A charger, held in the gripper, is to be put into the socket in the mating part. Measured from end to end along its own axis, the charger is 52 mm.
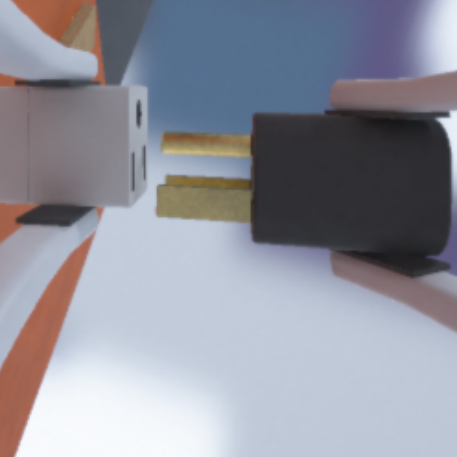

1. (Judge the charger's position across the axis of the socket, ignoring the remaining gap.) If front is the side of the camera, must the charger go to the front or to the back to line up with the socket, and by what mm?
To the front, 4 mm.
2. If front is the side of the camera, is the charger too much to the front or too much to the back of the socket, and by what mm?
Too much to the back, 4 mm.
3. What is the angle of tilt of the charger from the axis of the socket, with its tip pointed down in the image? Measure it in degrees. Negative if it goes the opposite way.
-1
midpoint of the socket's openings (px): (138, 142)
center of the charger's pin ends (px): (161, 170)
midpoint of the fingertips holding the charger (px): (342, 176)
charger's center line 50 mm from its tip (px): (416, 182)
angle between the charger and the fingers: 53°
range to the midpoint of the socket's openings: 11.2 cm
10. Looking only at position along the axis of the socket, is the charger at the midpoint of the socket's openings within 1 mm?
no
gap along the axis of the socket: 0.4 cm
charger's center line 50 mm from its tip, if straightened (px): (416, 176)
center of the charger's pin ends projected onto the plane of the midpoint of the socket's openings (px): (142, 169)
